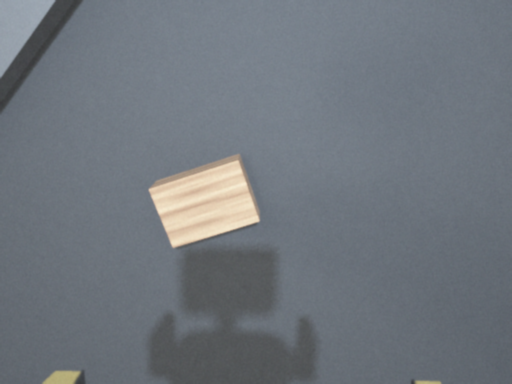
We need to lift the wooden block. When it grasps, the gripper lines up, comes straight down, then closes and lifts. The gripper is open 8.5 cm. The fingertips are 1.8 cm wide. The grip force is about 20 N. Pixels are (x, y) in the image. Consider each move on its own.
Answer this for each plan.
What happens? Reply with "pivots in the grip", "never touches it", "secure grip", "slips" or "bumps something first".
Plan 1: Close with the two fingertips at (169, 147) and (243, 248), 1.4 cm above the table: secure grip
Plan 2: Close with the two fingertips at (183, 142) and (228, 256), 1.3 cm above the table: secure grip
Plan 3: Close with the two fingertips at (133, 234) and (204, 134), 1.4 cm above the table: slips
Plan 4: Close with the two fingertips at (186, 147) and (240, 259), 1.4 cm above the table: secure grip
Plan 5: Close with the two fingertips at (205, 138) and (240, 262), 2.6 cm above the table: never touches it
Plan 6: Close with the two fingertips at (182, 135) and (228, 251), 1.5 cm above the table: secure grip
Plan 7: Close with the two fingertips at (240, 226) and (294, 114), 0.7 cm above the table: bumps something first
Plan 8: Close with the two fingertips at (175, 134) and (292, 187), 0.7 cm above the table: slips
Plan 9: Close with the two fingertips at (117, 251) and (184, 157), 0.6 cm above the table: slips
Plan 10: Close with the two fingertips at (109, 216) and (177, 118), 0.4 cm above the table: never touches it
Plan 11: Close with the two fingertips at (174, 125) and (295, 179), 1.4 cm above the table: slips
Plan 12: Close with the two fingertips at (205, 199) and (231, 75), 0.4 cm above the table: bumps something first
